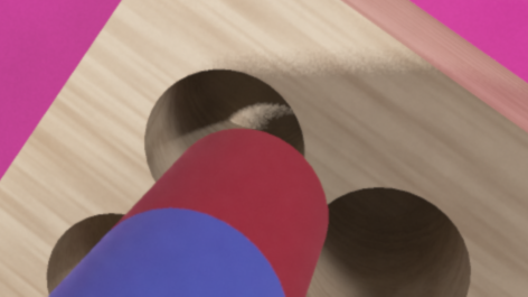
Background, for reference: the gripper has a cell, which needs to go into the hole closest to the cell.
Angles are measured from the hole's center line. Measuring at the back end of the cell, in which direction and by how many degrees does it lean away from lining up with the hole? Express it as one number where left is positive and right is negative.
+5°

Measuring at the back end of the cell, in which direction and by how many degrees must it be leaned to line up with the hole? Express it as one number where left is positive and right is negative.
-5°

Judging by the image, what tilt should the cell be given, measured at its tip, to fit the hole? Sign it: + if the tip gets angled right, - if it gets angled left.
-5°

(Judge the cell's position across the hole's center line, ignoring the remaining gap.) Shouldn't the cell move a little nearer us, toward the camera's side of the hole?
Yes

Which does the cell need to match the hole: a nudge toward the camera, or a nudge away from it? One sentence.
It needs a nudge toward the camera.

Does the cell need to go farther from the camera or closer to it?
Closer to the camera, by 1.7 mm.

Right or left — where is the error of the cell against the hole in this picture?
Right

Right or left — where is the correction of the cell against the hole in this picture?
Left

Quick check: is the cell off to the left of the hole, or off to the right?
It's off to the right.
